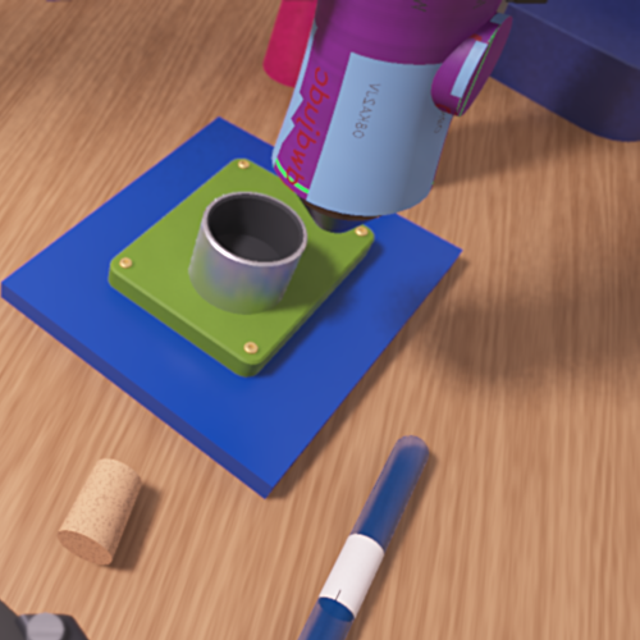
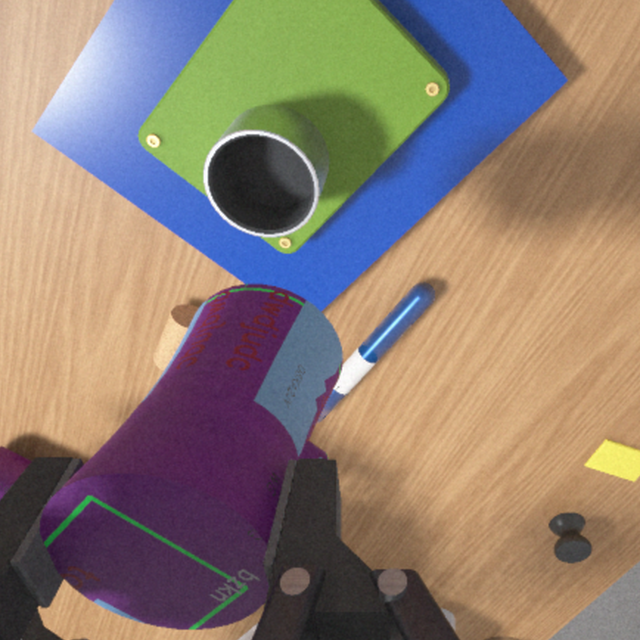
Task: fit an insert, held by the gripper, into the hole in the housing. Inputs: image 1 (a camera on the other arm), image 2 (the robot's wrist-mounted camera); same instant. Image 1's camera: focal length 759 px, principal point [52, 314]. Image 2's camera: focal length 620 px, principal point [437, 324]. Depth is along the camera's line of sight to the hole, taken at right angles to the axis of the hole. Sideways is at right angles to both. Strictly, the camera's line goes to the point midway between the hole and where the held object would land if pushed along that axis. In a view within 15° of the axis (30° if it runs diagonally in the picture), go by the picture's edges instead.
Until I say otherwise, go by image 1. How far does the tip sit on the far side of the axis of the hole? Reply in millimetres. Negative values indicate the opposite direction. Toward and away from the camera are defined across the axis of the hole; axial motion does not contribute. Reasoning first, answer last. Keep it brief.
Image 1: tip at [333, 220], hole at [255, 226]
Image 2: tip at [285, 316], hole at [261, 186]
Let g be the gap along the axis, d the offset away from image 1's camera, and s the offset to the right in image 1
s ≈ 20.9 mm
In image 1 it looks 8.1 mm out along the axis: 0.74 g + 0.67 d - 0.04 s = 8.1
In image 2 it looks 29.3 mm out along the axis: 0.45 g - 0.89 d - 0.09 s = 29.3
Solving: g = 30.0 mm, d = -19.8 mm
So: -19.8
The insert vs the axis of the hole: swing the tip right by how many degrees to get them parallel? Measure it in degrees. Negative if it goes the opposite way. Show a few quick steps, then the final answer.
Tip at [333, 220]
50 mm back along its center line: [386, 55]
If it were straight, that would be at [406, 64]
The difference has a component of 21.9 px left
At about 4.53 px/mm, that's 21.9 / 4.53 = 4.8 mm
Its tail end leans asin(4.8 / 50) = 6° that way, so its tip points right
So: -6
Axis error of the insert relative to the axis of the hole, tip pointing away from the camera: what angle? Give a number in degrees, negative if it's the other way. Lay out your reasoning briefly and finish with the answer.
If it were straight, the insert would be seen about 50° from end-on
It's seen about 52° from end-on
Its tail end leans 52 - 50 = 2° farther from the camera, so its tip points closer to the camera
So: -2
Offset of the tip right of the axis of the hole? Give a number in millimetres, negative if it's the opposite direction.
20.9
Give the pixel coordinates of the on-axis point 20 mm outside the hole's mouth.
[271, 181]
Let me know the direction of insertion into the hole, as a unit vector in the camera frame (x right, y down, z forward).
[-0.05, 0.62, 0.78]
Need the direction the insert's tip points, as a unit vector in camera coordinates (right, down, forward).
[0.03, 0.68, 0.74]
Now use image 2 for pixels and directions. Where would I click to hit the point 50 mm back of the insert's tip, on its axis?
[226, 429]
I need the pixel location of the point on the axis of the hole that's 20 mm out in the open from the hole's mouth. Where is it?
[246, 215]
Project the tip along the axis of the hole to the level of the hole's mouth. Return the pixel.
[302, 264]
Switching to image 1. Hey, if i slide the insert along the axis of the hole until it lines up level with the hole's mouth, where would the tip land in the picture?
[301, 289]
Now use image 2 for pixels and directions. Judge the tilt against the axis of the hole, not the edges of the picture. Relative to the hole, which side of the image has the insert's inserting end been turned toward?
Right
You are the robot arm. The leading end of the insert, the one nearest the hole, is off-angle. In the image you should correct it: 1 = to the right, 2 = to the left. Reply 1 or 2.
2
